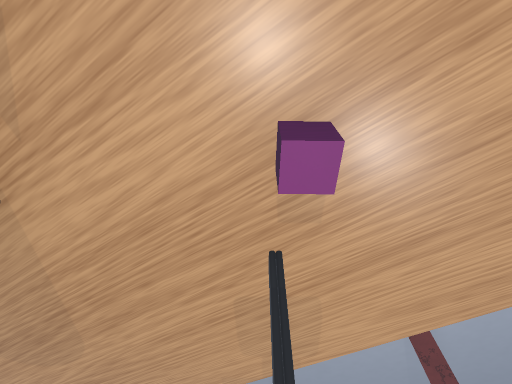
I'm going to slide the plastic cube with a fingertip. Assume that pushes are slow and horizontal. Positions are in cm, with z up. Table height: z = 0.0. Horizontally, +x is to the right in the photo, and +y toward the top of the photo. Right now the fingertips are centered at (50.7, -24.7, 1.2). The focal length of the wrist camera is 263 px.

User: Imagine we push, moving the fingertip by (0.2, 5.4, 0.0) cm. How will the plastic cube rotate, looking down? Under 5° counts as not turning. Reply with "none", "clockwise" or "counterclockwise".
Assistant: clockwise

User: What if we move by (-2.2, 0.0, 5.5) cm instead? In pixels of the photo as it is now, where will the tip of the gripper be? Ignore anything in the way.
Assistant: (225, 360)

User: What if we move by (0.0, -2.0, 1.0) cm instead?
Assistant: (274, 295)

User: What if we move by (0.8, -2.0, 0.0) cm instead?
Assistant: (287, 280)
